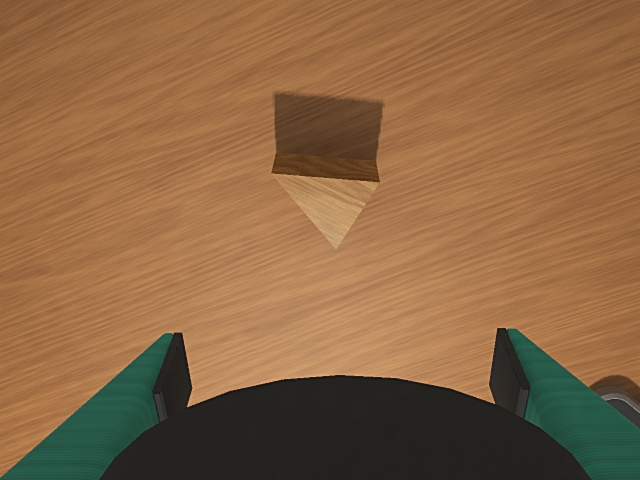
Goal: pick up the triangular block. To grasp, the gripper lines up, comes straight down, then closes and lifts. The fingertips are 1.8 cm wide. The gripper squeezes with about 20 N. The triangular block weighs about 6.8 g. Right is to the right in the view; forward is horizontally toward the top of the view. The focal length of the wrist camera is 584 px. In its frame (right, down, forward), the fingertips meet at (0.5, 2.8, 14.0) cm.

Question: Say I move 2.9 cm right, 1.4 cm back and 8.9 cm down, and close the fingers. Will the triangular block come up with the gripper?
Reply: No.

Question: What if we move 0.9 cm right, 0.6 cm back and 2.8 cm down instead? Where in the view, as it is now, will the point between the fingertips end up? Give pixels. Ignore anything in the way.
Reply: (369, 310)

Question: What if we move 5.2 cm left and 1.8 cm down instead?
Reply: (143, 310)

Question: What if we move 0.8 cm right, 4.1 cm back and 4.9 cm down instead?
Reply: (357, 356)

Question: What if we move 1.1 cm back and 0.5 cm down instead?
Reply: (337, 377)
